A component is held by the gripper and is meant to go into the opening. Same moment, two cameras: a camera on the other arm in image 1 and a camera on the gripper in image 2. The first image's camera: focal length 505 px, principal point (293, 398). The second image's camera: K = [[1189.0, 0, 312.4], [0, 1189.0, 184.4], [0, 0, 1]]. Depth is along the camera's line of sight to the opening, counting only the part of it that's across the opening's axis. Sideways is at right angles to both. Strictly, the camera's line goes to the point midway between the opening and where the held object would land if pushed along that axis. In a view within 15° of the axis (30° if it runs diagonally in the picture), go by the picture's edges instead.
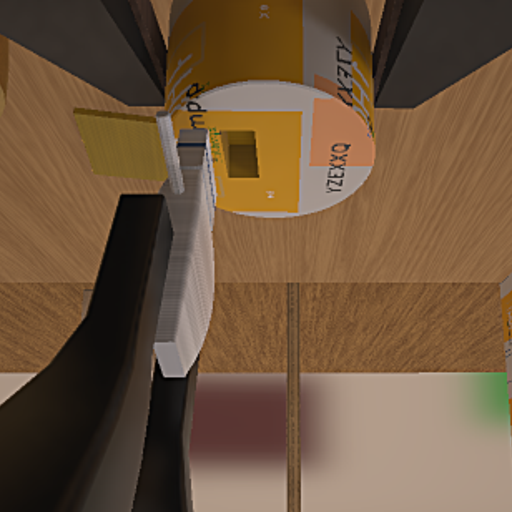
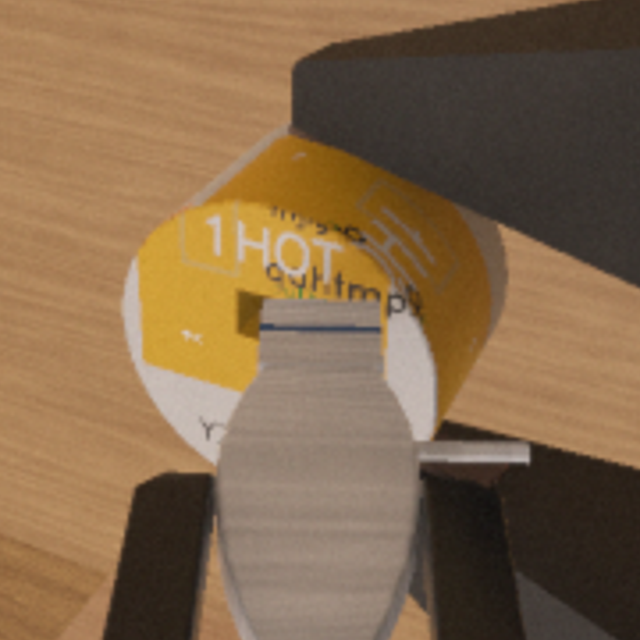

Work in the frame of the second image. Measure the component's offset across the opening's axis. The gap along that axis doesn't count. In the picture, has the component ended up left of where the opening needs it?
No
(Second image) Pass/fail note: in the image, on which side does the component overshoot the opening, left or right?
Right
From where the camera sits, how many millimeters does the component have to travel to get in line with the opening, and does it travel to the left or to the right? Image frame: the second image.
2 mm, to the left
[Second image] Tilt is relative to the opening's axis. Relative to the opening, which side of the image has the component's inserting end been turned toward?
Left
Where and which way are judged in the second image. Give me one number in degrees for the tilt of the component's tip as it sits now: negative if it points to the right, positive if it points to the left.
+20°
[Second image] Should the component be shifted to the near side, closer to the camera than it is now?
No
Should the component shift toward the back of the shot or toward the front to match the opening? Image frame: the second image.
Toward the back
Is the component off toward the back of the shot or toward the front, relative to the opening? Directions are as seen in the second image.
Toward the front
